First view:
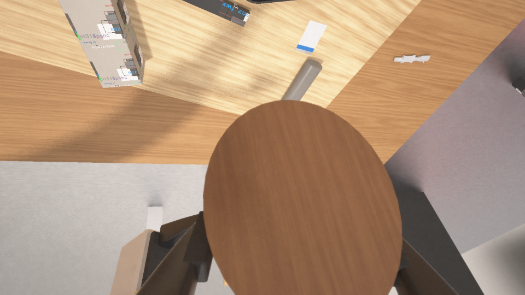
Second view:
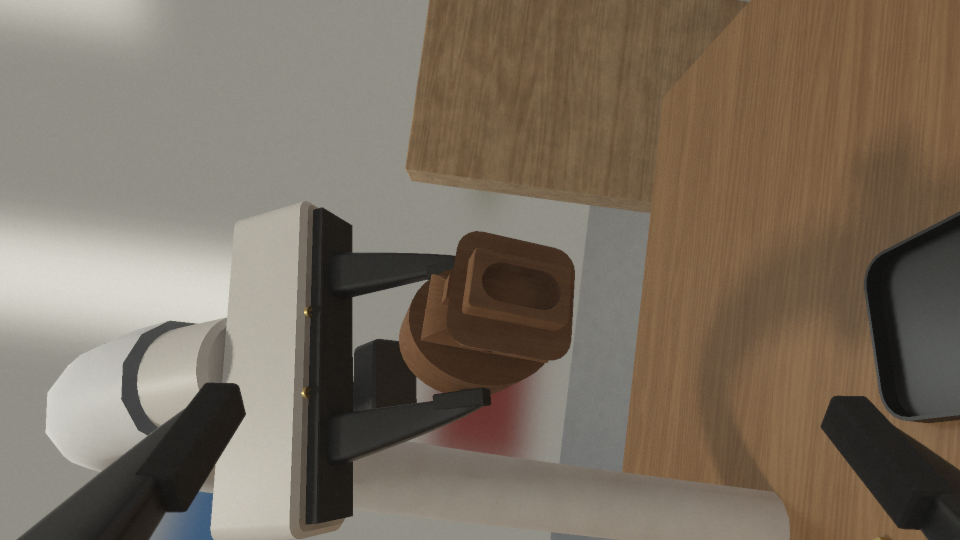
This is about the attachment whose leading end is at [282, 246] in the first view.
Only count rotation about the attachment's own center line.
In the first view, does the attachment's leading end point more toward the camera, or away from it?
away
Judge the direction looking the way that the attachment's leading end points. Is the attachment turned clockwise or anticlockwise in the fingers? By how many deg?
12 deg anticlockwise
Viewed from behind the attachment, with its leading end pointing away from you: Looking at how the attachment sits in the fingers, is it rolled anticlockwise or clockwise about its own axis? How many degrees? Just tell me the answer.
12 deg anticlockwise
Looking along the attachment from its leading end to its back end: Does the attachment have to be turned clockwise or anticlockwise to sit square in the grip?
anticlockwise
